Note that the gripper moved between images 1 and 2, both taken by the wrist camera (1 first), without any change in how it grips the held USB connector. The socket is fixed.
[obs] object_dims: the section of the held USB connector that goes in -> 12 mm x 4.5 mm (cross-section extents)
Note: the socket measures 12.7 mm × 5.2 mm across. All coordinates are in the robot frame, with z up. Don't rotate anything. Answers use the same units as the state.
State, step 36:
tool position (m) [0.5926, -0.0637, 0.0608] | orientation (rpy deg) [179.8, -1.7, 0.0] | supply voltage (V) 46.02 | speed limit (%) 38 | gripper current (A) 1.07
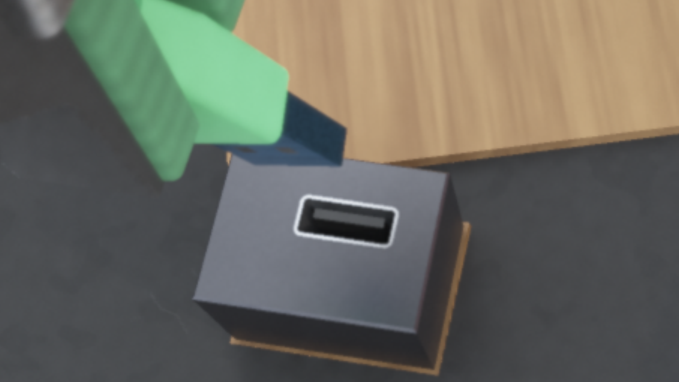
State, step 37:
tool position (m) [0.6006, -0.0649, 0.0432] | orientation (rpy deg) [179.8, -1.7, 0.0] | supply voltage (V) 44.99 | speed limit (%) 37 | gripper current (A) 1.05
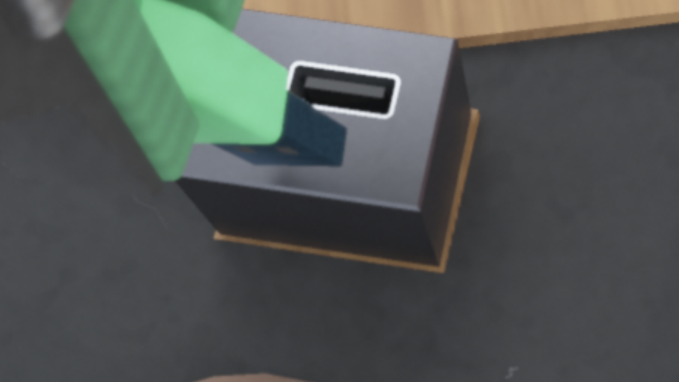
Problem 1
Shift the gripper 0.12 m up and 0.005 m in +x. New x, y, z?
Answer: [0.6056, -0.0649, 0.1632]
